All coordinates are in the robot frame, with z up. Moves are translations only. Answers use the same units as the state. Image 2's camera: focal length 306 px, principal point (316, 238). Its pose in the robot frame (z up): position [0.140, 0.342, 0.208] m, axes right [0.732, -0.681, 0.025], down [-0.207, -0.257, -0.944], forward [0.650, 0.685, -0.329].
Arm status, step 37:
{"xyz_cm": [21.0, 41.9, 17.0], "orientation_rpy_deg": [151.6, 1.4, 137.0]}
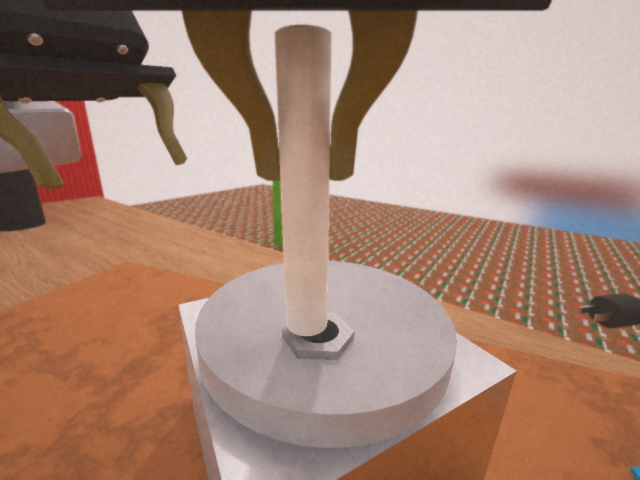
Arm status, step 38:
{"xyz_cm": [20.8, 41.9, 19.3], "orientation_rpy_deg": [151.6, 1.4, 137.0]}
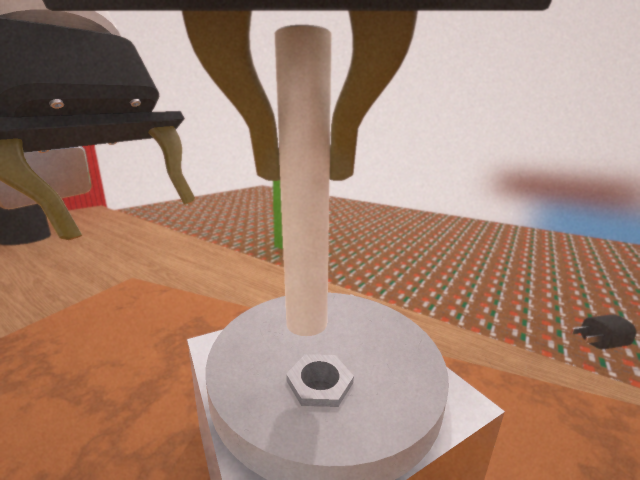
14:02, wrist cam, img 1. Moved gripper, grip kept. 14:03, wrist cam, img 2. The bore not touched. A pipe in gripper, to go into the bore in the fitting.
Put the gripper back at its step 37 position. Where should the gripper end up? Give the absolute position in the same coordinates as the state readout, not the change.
[21.0, 41.9, 17.0]
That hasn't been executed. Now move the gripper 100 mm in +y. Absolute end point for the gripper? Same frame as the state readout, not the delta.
[20.8, 51.9, 19.3]
